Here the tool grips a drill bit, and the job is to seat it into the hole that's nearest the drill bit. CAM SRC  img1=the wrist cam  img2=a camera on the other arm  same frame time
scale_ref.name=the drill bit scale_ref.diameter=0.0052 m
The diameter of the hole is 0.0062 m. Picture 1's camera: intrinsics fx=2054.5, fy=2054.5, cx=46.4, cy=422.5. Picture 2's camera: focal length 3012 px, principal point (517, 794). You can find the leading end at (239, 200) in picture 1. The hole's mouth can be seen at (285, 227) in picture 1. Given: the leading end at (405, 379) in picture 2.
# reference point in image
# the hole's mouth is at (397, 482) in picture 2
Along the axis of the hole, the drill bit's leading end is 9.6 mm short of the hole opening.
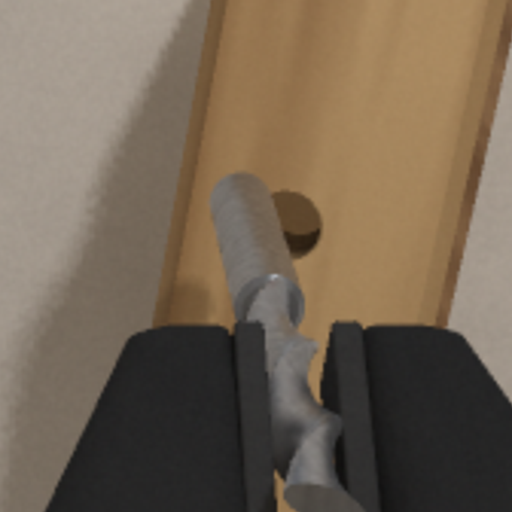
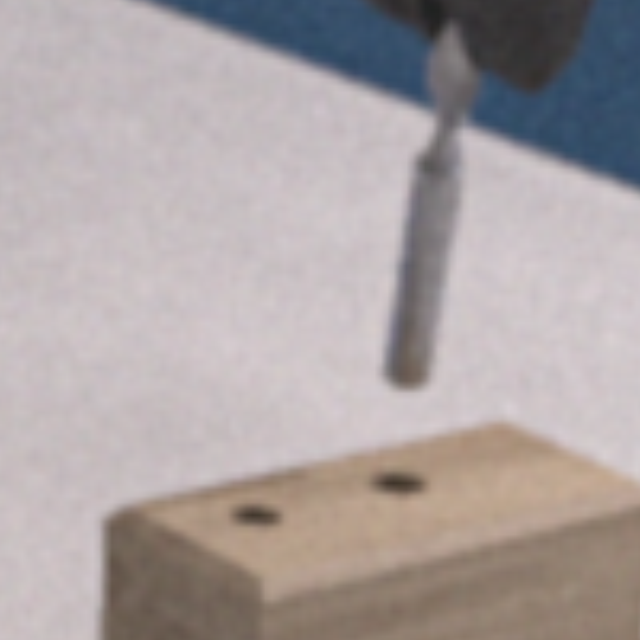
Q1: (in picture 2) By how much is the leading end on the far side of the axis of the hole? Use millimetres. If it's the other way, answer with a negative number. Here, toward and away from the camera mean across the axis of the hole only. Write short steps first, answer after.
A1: Leading end at (405, 379), hole at (397, 482)
Gap along the axis ≈ 9.6 mm
Pushed straight in, it lands at (398, 466)
Its miss has a component of 16.7 px away from the camera
Scale that way ≈ 3.36 px/mm
Offset = 16.7 / 3.36 = 5.0 mm
=> +5.0
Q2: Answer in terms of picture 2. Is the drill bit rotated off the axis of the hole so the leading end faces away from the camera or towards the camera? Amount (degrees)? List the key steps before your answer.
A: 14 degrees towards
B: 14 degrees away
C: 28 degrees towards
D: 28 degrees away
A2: If it were straight, the drill bit would be seen about 71° from end-on
It's seen about 57° from end-on
Its back end leans 71 - 57 = 14° towards the camera, so its leading end points away from the camera
=> B
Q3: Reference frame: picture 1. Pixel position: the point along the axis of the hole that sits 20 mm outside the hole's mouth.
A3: (261, 270)
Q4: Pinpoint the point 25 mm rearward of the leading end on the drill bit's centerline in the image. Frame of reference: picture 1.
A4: (268, 305)
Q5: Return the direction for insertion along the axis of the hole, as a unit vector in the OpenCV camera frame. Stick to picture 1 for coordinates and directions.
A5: [0.21, -0.26, 0.94]
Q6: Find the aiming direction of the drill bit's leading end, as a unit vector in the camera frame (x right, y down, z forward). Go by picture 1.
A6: [0.00, -0.41, 0.91]
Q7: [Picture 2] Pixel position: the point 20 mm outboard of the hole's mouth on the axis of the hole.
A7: (412, 298)
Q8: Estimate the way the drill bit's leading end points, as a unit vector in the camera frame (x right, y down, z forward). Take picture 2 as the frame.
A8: [-0.16, 0.75, 0.65]
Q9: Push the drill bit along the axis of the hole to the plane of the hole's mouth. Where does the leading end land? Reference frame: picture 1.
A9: (252, 183)
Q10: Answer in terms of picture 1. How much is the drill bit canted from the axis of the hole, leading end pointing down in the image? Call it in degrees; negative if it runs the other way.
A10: -9
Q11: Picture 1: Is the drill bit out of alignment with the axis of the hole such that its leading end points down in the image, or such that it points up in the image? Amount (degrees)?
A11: 9 degrees up
